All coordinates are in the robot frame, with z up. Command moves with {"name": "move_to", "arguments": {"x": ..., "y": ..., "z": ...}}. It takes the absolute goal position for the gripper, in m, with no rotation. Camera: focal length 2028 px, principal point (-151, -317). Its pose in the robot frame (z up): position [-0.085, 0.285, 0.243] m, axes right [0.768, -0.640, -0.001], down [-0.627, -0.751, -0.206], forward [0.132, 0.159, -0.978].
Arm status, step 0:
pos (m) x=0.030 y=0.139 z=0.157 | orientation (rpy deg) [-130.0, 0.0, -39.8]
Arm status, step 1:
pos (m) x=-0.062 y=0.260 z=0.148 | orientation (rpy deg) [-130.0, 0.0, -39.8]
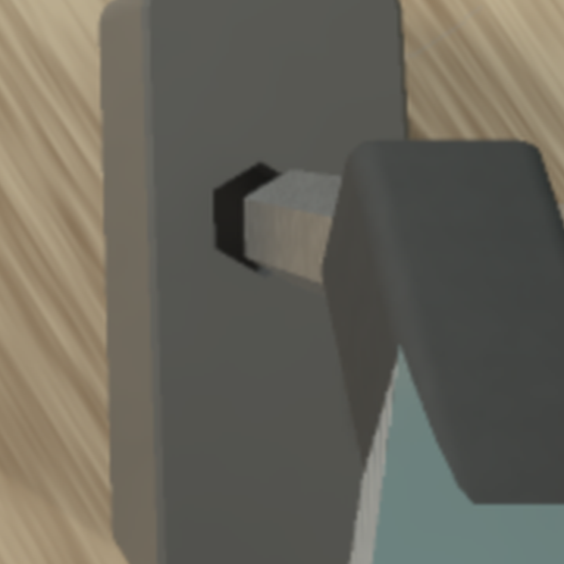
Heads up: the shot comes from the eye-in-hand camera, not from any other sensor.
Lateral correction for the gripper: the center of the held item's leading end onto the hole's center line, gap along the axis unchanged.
{"name": "move_to", "arguments": {"x": -0.062, "y": 0.260, "z": 0.148}}
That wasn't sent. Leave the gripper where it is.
{"name": "move_to", "arguments": {"x": -0.062, "y": 0.260, "z": 0.148}}
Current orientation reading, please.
[-130.0, 0.0, -39.8]
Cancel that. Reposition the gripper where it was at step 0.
{"name": "move_to", "arguments": {"x": 0.030, "y": 0.139, "z": 0.157}}
